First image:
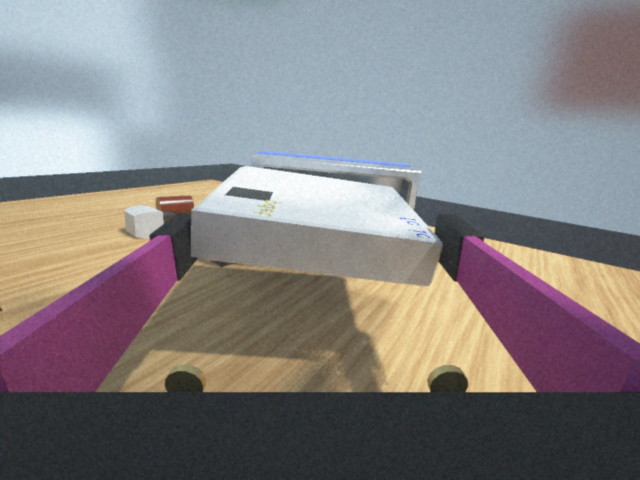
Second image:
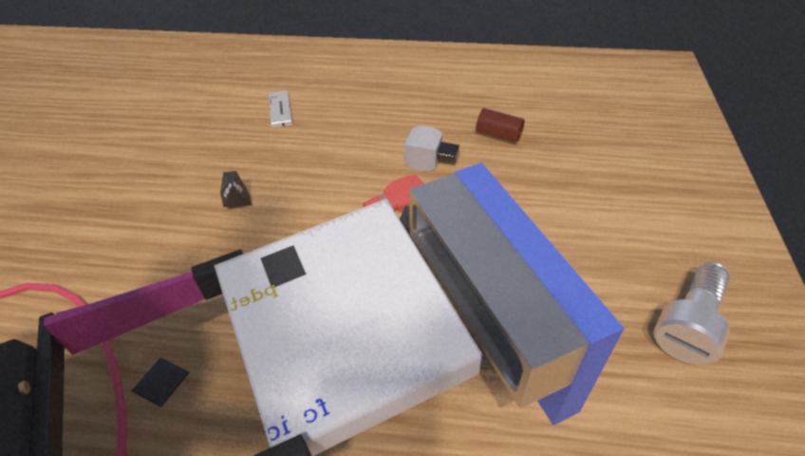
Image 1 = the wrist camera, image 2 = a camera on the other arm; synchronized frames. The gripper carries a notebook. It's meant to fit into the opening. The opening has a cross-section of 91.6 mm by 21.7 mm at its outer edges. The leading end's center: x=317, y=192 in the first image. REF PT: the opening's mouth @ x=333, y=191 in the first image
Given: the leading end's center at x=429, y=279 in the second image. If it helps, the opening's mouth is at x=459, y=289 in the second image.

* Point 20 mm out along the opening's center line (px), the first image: x=335, y=197
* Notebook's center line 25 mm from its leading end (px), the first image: x=317, y=204
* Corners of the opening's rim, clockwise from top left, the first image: x=259, y=166, x=410, y=179, x=404, y=214, x=258, y=202
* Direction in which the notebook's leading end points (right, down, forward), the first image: [-0.01, -0.38, 0.93]
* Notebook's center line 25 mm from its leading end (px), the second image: x=377, y=302
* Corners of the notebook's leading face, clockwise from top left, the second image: x=386, y=199, x=482, y=355, x=479, y=373, x=389, y=222
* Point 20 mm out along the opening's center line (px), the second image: x=417, y=306
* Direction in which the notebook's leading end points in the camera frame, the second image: [0.90, -0.37, 0.23]
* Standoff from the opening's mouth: 9.2 mm
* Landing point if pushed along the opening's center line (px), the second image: x=448, y=272
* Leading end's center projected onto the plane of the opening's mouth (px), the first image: x=317, y=190
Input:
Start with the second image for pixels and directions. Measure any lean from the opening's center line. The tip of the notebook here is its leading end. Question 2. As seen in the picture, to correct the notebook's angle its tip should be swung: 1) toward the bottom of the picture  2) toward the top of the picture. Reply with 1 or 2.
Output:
1
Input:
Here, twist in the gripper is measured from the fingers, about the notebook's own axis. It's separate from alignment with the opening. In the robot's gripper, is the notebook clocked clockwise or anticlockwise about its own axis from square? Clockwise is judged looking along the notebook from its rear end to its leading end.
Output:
Clockwise
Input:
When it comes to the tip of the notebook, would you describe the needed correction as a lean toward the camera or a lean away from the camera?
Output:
Away
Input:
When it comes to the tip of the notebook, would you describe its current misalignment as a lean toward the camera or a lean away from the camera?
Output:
Toward
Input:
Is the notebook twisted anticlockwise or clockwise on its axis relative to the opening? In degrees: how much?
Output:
3.2° clockwise
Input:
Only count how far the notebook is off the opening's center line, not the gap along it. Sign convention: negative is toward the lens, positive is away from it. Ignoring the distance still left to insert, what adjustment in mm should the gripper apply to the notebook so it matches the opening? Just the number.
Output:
-5.8
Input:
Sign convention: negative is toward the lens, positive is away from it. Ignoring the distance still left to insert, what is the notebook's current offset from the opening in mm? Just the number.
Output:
5.8
